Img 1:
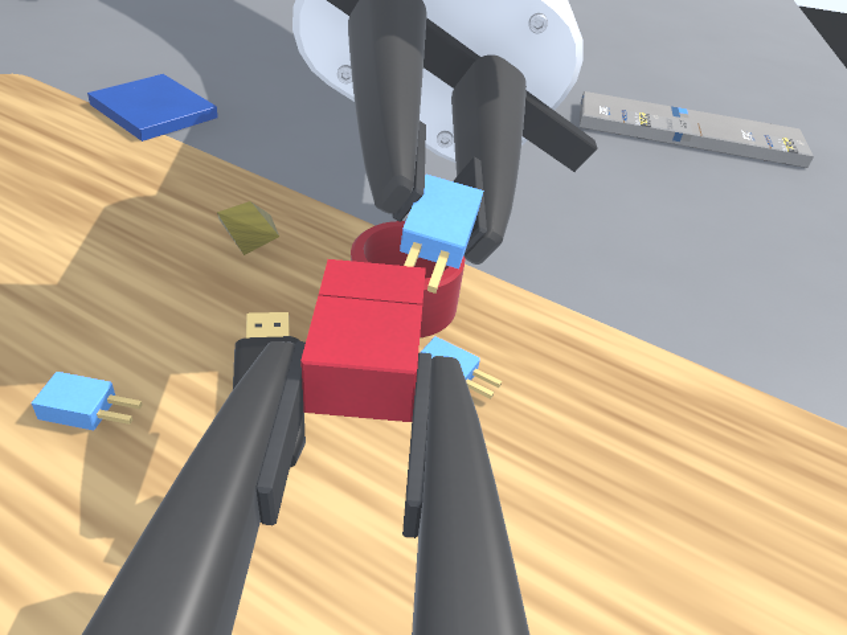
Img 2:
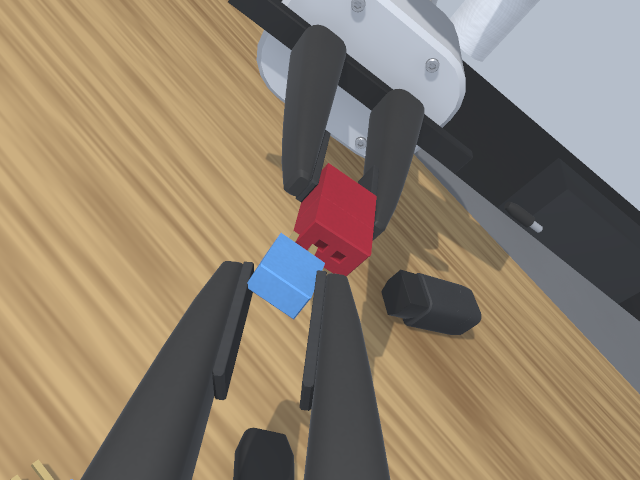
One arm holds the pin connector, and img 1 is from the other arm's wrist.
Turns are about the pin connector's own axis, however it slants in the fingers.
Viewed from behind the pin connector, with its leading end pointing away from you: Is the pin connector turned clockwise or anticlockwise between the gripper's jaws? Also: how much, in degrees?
clockwise, 28°
